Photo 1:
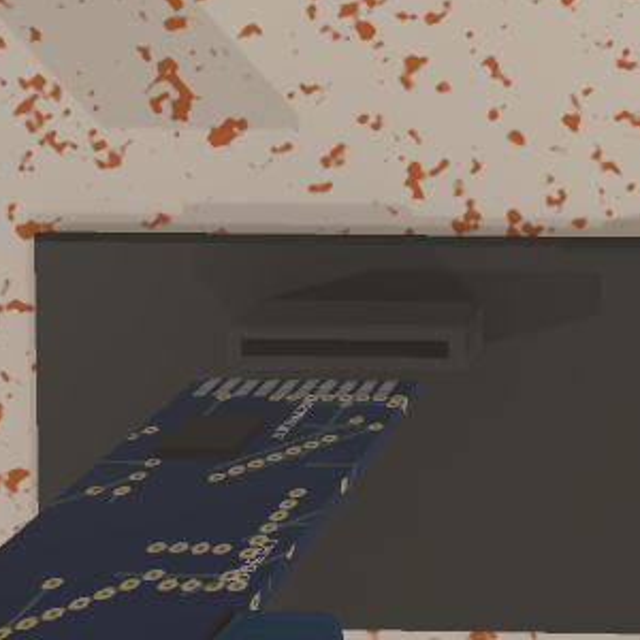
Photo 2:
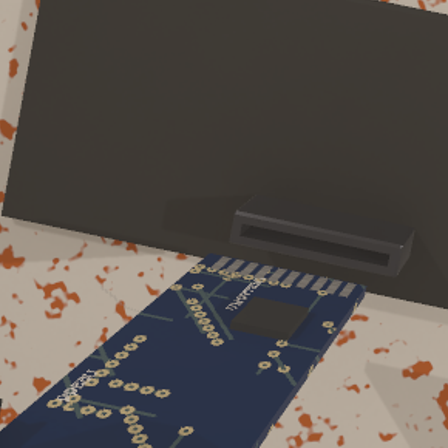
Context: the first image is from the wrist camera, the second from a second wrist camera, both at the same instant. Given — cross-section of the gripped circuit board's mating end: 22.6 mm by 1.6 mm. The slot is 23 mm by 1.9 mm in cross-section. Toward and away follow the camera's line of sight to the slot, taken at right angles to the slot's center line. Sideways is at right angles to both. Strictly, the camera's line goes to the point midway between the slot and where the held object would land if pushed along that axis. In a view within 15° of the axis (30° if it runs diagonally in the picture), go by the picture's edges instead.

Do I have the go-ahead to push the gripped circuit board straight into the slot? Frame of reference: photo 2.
Yes. It's lined up and straight, so slide it straight in.
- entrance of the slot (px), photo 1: [345, 348]
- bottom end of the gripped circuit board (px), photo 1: [309, 386]
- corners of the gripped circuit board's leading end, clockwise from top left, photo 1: [198, 377], [419, 379], [419, 395], [199, 392]
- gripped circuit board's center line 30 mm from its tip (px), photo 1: [141, 562]
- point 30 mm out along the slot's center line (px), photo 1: [203, 498]
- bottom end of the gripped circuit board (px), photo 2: [287, 274]
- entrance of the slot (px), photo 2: [314, 245]
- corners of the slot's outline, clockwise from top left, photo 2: [242, 223], [389, 254], [387, 266], [239, 235]
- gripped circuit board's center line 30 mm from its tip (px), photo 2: [165, 405]
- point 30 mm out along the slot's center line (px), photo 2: [211, 355]
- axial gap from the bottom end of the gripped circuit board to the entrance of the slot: 9.3 mm
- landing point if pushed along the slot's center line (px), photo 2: [314, 245]
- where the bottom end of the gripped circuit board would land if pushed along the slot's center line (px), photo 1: [345, 347]
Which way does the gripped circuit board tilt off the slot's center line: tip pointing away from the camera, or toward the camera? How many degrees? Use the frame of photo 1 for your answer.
0°
